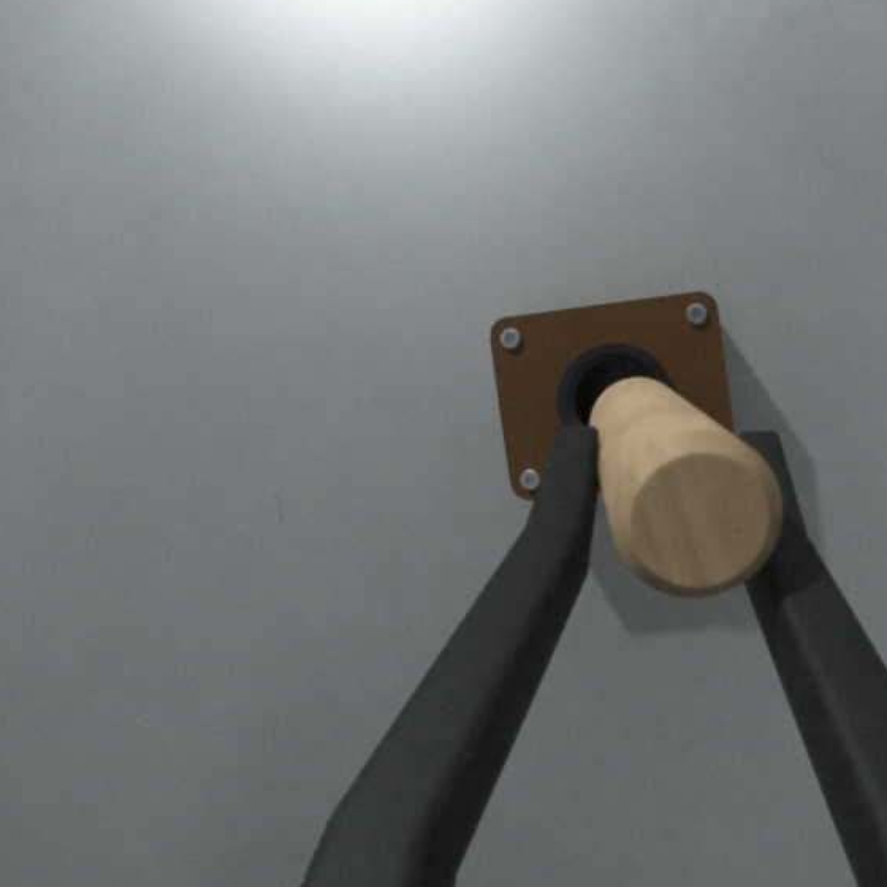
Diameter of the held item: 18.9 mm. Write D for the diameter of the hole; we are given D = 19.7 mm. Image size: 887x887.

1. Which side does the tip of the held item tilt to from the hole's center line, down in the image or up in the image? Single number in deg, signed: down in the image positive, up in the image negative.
-2

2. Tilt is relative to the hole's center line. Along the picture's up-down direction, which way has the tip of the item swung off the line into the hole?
Upward

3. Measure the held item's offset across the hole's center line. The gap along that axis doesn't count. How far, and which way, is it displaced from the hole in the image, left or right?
7.0 mm right

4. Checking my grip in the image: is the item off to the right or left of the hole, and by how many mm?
Right, 7.0 mm

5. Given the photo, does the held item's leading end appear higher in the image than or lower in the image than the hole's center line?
Lower

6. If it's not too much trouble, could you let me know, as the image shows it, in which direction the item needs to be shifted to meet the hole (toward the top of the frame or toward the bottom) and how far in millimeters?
Toward the top of the frame, 1.6 mm
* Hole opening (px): x=614, y=402
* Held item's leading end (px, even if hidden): x=637, y=424
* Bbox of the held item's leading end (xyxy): [599, 386, 674, 461]
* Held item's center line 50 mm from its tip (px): x=671, y=477
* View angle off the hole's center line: 6°
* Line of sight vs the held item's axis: 10°
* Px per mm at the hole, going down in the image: 4.2

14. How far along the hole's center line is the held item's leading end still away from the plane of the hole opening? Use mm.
Can't tell exactly from nearly end-on: probably 28 to 48 mm. A look from the side would settle it.
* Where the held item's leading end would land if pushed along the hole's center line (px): x=643, y=408
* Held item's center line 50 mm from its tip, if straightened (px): x=620, y=466
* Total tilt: 8°
